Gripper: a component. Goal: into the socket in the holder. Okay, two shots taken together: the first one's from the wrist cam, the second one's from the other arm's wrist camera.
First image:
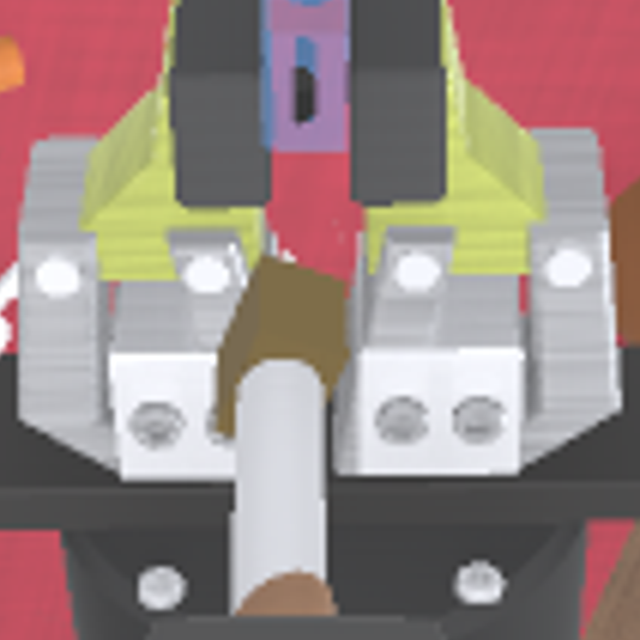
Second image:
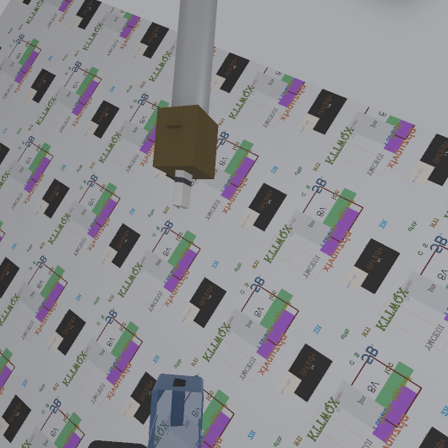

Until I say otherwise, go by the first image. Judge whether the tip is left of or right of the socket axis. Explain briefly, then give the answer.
Tip at (281, 273), socket at (304, 95)
Gap along the axis ≈ 28.9 mm
Pushed straight in, it lands at (288, 94)
Its miss has a component of 16.5 px left
Scale that way ≈ 11.12 px/mm
Offset = 16.5 / 11.12 = 1.5 mm
=> left
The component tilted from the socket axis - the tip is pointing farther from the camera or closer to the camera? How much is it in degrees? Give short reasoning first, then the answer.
Tip at (281, 273)
30 mm back along its center line: (279, 519)
If it were straight, that would be at (271, 506)
The difference has a component of 13.2 px farther from the camera
At about 11.04 px/mm, that's 13.2 / 11.04 = 1.2 mm
Its rear end leans asin(1.2 / 30) = 2° that way, so its tip points closer to the camera
=> closer, 2°
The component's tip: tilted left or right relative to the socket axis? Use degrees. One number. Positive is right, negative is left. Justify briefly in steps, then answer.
Tip at (281, 273)
30 mm back along its center line: (279, 519)
If it were straight, that would be at (271, 506)
The difference has a component of 8.3 px right
At about 13.93 px/mm, that's 8.3 / 13.93 = 0.6 mm
Its rear end leans asin(0.6 / 30) = 1° that way, so its tip points left
=> -1
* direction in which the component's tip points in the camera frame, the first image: [0.00, -0.72, 0.69]
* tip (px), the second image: (182, 207)
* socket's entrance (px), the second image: (179, 382)
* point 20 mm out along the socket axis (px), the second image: (187, 259)
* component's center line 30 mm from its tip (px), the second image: (195, 38)
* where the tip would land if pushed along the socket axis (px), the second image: (170, 381)
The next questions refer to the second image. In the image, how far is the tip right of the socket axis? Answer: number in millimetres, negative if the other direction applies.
-1.5
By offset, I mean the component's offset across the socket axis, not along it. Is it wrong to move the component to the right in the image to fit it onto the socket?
No
